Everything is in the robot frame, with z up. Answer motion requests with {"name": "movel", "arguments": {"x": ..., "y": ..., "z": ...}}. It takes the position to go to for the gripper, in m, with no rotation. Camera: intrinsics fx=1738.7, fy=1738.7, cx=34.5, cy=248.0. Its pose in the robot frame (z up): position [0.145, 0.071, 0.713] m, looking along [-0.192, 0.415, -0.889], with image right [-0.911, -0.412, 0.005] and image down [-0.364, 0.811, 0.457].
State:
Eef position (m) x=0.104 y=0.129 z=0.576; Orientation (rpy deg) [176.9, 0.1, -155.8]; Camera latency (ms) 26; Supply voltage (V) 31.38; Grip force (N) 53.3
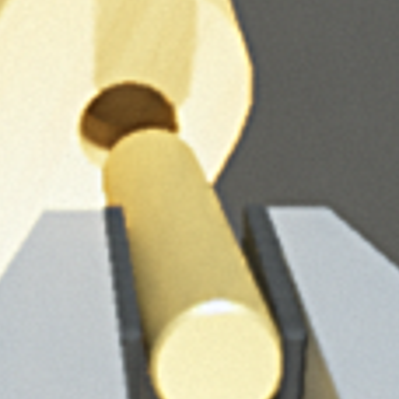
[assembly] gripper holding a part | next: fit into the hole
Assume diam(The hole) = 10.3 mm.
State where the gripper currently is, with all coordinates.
x=0.104 y=0.129 z=0.576
